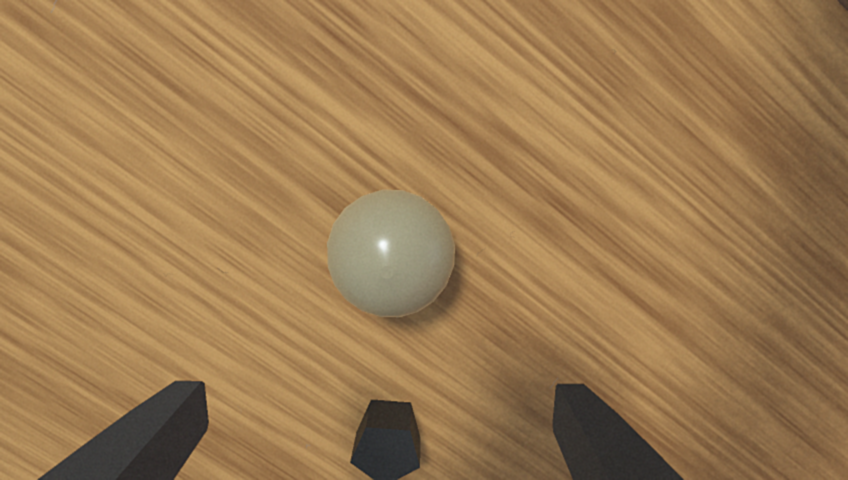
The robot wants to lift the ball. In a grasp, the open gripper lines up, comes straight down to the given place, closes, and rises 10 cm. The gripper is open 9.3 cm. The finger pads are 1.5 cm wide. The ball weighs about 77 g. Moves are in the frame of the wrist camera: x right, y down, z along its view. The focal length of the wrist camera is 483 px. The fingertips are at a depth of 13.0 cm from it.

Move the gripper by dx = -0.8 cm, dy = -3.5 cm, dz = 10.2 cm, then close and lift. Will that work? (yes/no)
yes

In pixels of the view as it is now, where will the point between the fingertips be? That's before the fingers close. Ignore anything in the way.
[383, 259]

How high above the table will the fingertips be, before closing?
4.0 cm
